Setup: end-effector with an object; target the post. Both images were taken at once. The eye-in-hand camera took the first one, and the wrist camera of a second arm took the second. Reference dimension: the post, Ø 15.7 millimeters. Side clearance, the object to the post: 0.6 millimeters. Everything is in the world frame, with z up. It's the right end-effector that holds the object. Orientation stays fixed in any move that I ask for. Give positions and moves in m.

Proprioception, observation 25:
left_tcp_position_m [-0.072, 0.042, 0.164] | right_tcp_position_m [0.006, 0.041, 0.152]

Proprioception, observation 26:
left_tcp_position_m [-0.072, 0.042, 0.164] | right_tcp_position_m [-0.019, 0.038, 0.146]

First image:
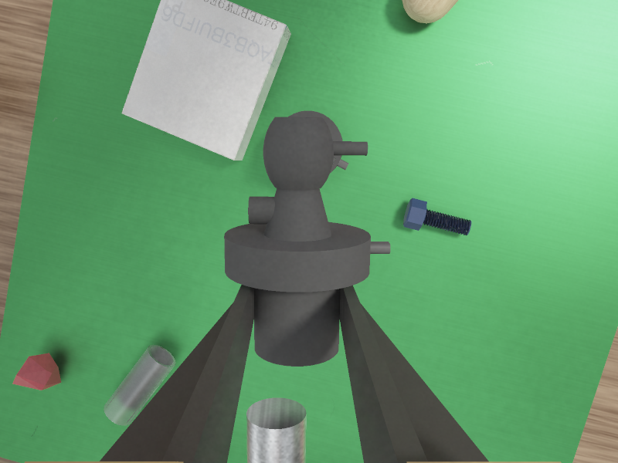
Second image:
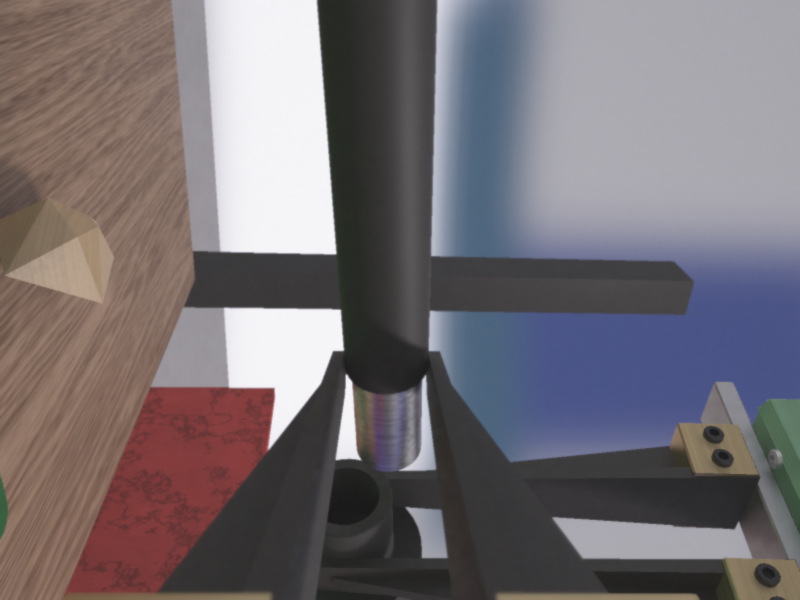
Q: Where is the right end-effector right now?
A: [-0.019, 0.038, 0.146]
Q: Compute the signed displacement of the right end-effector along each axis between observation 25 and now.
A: [-0.025, -0.003, -0.006]
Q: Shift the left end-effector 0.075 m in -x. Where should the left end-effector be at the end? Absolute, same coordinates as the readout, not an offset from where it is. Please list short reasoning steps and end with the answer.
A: Now at [-0.072, 0.042, 0.164]
Move by [-0.075, 0.000, 0.000]
x: -0.072 - 0.075 = -0.147
y: 0.042 + 0.000 = 0.042
z: 0.164 + 0.000 = 0.164
Answer: [-0.147, 0.042, 0.164]
